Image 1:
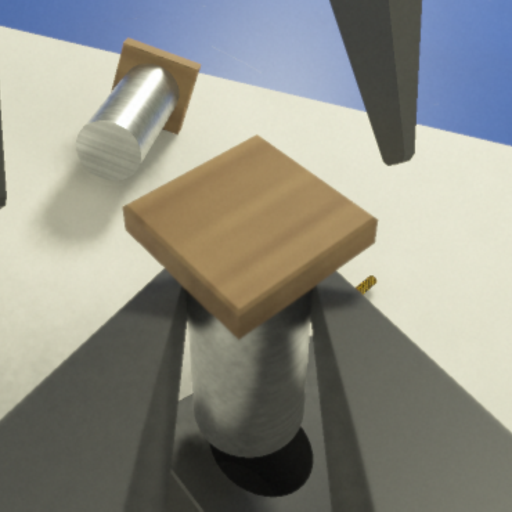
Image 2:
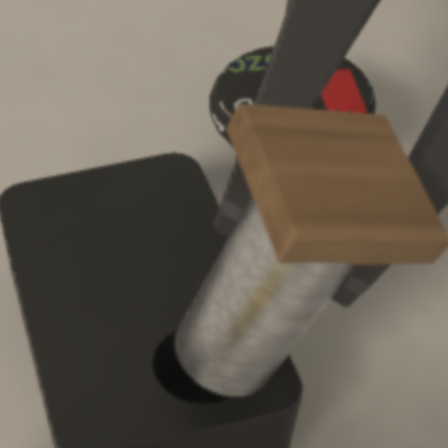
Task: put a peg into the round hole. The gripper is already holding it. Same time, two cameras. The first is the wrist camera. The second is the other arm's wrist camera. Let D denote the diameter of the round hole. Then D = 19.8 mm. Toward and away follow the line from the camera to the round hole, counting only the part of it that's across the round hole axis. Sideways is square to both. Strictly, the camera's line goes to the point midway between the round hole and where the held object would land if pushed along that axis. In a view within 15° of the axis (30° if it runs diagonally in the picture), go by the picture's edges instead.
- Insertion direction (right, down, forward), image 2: [0.04, 0.57, 0.82]
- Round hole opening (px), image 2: (201, 363)

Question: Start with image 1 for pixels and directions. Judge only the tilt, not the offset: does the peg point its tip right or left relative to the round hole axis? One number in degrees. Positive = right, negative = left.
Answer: 13

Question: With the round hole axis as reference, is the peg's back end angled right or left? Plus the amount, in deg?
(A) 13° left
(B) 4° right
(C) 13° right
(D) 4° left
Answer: A

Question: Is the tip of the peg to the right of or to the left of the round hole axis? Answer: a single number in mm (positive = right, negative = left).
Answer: -5.0

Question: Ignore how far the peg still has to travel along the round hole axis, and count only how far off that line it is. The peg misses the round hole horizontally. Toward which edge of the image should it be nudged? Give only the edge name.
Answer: right
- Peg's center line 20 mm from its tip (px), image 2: (267, 286)
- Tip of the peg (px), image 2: (224, 351)
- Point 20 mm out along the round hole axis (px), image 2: (206, 296)
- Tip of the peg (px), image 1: (249, 404)
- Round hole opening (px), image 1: (261, 445)
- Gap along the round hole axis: 8.1 mm
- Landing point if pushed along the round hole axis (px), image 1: (235, 434)
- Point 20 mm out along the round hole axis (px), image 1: (297, 370)
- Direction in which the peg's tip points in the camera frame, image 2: [-0.27, 0.52, 0.81]
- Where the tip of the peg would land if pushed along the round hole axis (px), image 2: (221, 377)
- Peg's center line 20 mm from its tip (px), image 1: (249, 331)

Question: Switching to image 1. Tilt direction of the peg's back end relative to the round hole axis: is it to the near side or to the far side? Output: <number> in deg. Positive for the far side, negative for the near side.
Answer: -12

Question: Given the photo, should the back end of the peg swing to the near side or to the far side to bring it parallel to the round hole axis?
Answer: Far side
